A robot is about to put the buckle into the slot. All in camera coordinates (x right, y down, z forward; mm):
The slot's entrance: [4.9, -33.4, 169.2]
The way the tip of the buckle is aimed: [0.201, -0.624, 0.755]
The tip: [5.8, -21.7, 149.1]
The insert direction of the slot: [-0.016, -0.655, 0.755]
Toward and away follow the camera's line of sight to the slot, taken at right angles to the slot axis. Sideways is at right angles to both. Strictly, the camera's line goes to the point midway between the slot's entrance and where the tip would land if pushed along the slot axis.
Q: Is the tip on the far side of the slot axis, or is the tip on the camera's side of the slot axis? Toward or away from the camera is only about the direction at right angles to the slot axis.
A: camera's side
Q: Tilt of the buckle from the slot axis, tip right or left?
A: right
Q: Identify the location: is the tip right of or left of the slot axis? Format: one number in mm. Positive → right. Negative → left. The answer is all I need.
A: 0.9
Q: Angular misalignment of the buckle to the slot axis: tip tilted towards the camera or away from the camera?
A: away
